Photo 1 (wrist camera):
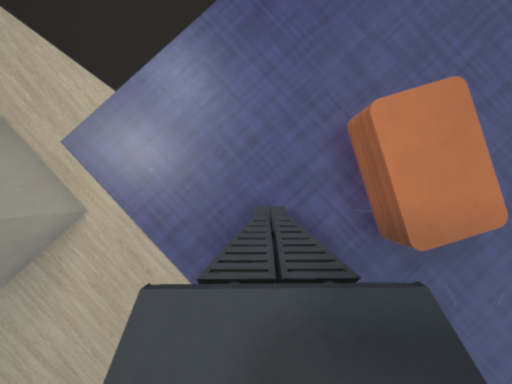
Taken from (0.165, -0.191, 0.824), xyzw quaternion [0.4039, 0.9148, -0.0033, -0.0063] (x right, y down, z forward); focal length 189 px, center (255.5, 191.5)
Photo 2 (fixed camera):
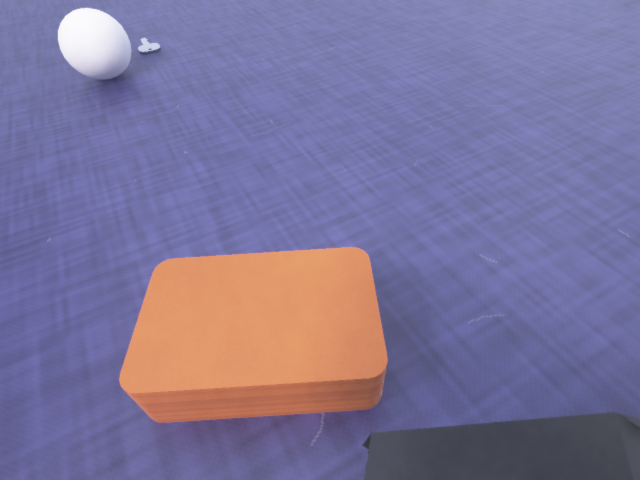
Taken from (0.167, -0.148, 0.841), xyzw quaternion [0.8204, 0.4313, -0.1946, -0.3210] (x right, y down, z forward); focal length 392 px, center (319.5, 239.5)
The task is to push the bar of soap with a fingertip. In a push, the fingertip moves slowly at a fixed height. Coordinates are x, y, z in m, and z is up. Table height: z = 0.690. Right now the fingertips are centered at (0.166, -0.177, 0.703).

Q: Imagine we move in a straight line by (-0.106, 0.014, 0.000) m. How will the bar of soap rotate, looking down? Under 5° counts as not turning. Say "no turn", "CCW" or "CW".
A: CW

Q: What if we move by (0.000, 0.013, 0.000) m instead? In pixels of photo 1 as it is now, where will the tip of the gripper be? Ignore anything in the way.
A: (285, 223)
